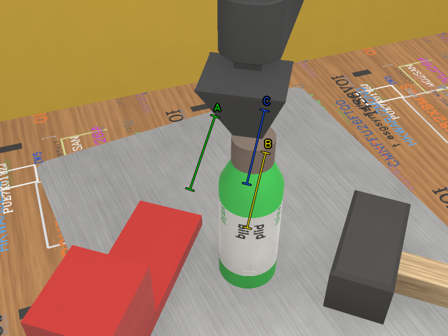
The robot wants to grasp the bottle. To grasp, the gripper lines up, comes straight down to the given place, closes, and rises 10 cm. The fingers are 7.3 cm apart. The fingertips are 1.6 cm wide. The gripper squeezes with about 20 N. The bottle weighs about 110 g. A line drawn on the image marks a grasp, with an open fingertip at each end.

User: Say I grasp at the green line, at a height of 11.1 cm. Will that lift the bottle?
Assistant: No
